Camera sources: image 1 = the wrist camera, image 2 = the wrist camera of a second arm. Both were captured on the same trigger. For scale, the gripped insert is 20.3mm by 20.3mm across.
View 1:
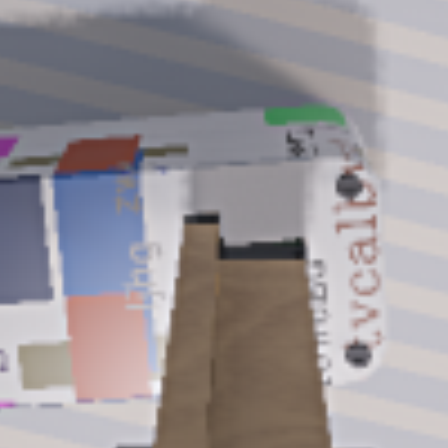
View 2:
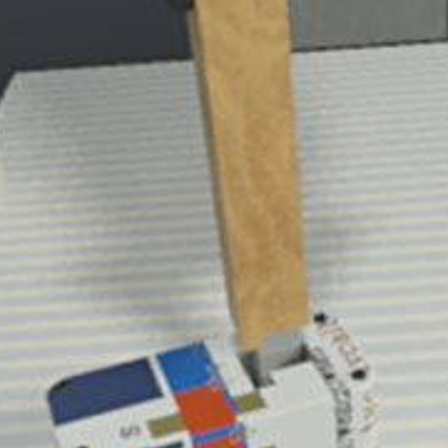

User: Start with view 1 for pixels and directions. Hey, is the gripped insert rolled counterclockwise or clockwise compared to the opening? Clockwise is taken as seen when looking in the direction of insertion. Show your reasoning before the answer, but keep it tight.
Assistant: Across its tip, its midline runs from (182, 283) to (305, 286)
Matched to the opening, that would run from (182, 289) to (304, 280)
So it's rolled about 6° clockwise
Answer: clockwise
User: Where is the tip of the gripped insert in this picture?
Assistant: (243, 284)
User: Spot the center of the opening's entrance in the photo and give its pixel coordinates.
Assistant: (247, 268)
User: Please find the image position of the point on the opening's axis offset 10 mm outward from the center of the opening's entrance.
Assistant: (247, 284)
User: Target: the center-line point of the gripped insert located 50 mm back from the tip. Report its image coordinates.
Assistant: (244, 383)
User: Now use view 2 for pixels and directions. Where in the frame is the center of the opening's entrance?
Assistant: (277, 359)
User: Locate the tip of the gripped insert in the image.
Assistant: (271, 324)
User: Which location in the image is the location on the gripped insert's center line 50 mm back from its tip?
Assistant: (253, 156)
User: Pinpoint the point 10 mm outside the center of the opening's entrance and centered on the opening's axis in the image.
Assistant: (274, 331)
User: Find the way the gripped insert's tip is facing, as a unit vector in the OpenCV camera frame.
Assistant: [0.05, 0.76, 0.65]
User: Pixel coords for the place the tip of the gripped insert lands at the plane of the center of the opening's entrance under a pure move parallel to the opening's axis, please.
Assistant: (274, 359)
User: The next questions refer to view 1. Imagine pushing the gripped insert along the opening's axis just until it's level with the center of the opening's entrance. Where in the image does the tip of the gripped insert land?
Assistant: (243, 265)
